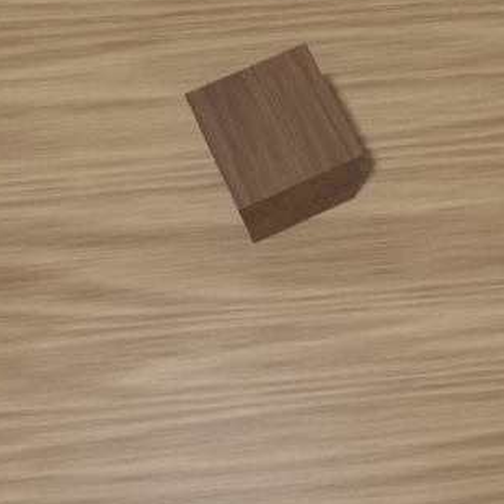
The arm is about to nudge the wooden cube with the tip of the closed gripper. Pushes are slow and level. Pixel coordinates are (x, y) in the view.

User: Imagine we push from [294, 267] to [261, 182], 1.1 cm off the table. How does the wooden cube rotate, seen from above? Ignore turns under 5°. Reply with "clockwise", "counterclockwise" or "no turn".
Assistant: clockwise

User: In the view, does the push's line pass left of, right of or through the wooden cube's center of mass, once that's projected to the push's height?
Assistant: Left of it

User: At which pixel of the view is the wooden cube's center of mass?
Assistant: [277, 150]
